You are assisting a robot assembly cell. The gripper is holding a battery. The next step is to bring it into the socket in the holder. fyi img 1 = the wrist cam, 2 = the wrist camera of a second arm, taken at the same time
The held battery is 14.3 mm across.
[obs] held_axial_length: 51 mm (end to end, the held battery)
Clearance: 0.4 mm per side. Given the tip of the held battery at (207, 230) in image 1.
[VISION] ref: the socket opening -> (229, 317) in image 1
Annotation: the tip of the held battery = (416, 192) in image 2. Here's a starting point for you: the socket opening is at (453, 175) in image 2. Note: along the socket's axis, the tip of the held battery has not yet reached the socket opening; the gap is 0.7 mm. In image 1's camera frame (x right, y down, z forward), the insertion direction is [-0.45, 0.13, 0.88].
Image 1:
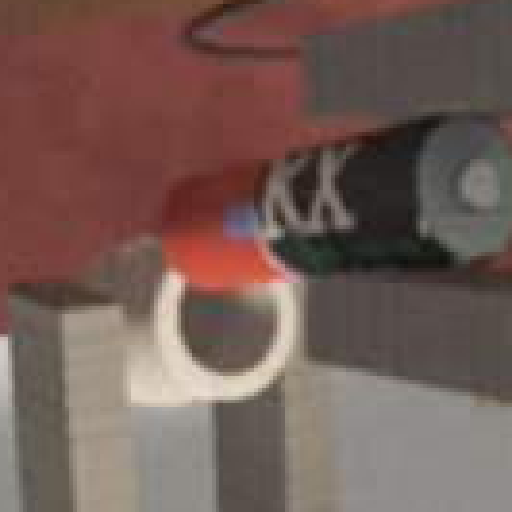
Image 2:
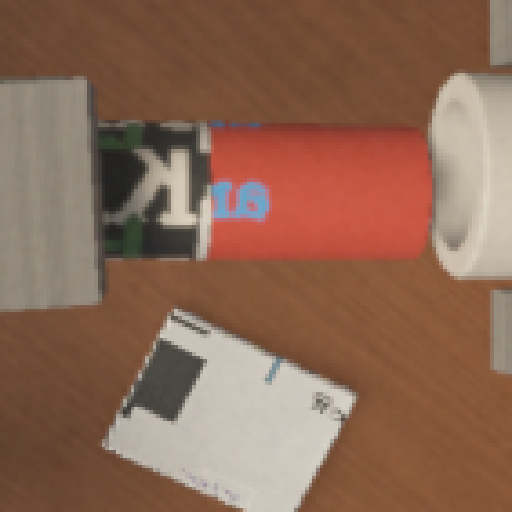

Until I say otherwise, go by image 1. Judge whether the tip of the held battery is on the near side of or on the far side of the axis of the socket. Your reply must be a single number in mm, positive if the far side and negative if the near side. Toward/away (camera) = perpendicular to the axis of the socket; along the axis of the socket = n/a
-2.3
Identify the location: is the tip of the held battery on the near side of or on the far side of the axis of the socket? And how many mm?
near side, 2.3 mm
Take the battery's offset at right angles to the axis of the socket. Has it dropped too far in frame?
No
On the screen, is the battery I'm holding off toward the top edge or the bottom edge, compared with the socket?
top
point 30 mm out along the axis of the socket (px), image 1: (371, 309)
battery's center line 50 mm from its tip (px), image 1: (472, 186)
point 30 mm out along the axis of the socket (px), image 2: (147, 170)
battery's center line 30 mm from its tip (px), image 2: (135, 190)
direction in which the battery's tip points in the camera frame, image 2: [0.97, 0.02, 0.25]
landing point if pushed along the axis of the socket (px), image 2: (423, 192)
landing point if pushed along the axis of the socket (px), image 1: (204, 231)
